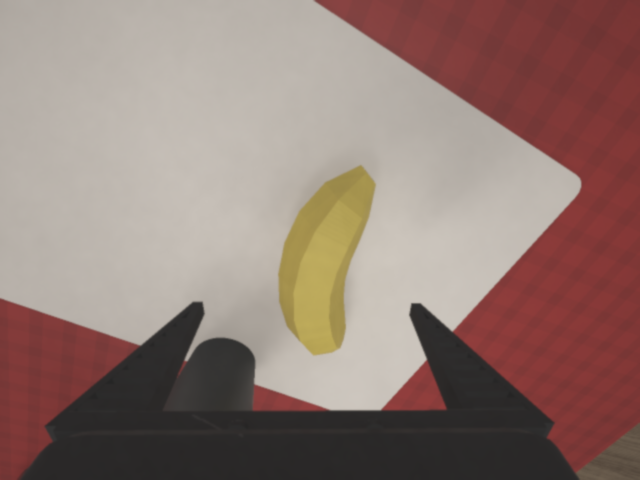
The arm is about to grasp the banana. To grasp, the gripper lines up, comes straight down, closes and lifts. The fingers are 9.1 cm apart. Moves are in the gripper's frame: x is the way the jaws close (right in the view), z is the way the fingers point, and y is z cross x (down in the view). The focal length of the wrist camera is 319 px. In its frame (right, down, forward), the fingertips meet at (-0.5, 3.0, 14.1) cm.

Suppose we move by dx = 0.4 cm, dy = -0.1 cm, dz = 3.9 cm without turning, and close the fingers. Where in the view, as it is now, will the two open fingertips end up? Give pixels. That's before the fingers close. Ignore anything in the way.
(231, 261) and (397, 262)

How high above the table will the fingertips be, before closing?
0.7 cm

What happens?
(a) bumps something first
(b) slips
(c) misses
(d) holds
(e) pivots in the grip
d
